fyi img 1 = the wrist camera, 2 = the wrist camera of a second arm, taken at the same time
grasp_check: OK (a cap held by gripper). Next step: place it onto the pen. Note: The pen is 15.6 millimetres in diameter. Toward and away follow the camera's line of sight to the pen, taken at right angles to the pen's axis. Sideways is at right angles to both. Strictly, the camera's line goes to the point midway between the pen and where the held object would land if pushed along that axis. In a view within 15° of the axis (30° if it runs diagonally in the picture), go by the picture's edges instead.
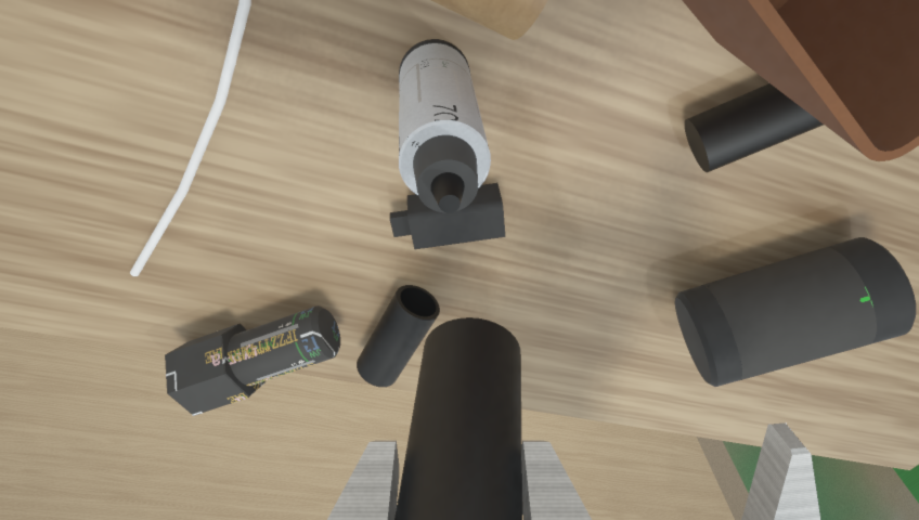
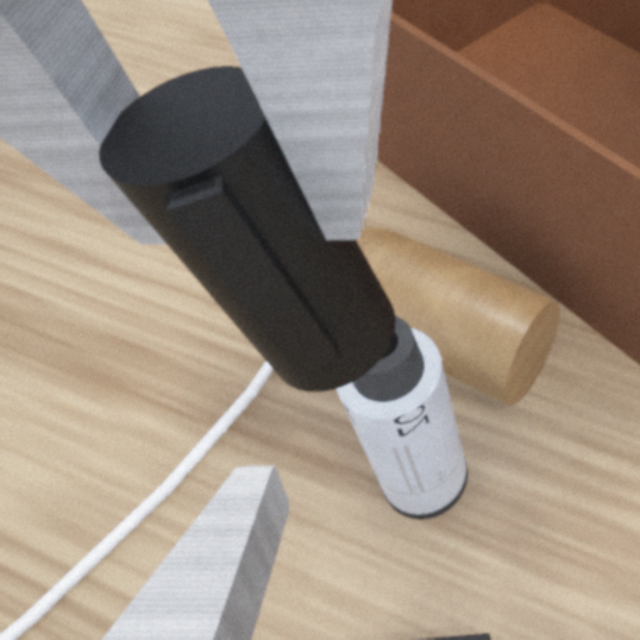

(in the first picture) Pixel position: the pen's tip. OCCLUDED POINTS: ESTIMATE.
(449, 204)
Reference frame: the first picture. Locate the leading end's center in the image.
(472, 351)
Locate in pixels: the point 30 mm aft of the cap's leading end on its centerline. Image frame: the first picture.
(461, 488)
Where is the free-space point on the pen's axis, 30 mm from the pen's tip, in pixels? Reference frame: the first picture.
(460, 297)
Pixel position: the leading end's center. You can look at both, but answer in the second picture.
(334, 335)
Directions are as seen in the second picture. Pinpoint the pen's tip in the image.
(372, 323)
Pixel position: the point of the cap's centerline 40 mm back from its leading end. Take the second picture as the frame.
(205, 148)
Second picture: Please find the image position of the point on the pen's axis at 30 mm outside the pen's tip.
(338, 225)
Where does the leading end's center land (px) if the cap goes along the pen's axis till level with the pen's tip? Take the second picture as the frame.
(367, 413)
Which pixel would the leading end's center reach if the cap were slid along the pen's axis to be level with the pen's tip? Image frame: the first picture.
(461, 270)
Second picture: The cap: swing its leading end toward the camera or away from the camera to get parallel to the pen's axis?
Away
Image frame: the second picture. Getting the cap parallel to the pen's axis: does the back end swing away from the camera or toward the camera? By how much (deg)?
Toward, 5 degrees
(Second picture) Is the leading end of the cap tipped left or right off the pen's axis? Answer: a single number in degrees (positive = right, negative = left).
8
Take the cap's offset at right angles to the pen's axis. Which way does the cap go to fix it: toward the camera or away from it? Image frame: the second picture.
Away from the camera, 17.9 mm.
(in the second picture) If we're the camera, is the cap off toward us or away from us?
toward us
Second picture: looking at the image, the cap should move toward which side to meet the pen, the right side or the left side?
the right side
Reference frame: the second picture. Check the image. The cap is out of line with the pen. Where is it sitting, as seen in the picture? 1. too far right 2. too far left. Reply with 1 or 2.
2
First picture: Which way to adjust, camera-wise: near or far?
Near.
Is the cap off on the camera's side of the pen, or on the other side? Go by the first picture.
the other side
